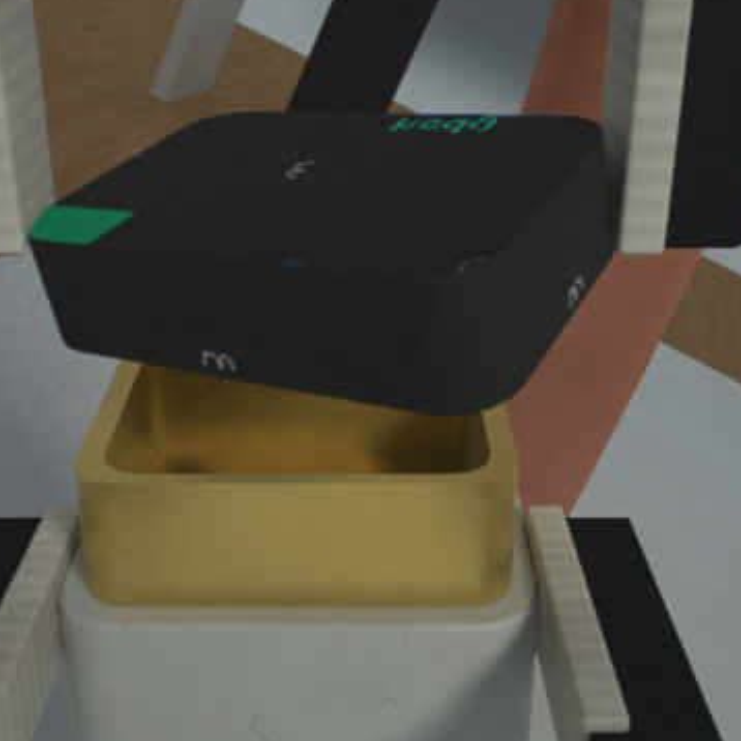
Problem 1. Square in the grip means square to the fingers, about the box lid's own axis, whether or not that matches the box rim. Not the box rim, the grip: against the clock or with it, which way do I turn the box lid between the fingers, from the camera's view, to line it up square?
against
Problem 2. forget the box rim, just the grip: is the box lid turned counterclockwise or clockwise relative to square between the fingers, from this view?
clockwise
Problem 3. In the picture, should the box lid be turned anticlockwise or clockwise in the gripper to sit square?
anticlockwise
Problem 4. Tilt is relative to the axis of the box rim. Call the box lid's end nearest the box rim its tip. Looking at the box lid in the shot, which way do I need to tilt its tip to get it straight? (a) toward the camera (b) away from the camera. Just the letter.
a
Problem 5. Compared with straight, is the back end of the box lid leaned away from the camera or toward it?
Toward the camera
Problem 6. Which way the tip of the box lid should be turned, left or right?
It should be turned to the left.
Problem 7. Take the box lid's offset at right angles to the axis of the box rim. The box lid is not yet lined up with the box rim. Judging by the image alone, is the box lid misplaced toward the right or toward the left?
Toward the right
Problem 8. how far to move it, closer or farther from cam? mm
farther, 13.5 mm
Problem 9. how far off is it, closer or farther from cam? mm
closer, 13.5 mm
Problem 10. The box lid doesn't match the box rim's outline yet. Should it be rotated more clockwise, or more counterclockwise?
It should be rotated more counterclockwise.
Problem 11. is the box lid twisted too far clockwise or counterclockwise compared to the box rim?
clockwise
